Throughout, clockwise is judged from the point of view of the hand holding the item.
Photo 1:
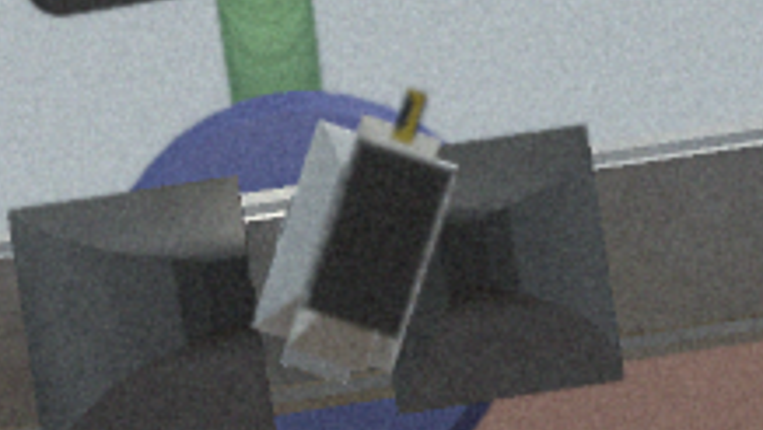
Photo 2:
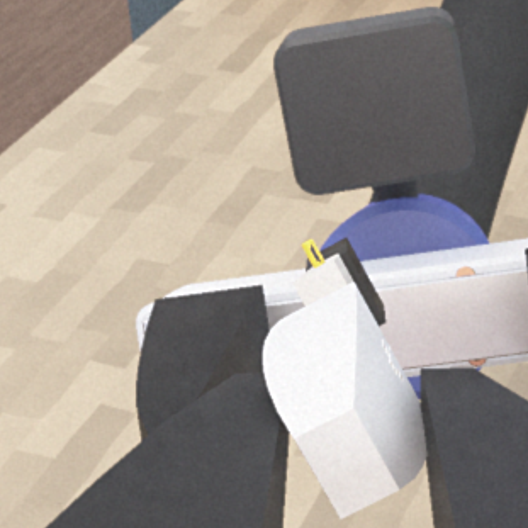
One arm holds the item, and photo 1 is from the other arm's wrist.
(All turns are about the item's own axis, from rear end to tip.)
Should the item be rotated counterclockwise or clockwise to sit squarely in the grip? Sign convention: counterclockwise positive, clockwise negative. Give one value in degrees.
-26.7
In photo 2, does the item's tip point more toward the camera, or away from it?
away
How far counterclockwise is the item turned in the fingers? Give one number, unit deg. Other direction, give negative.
26.7
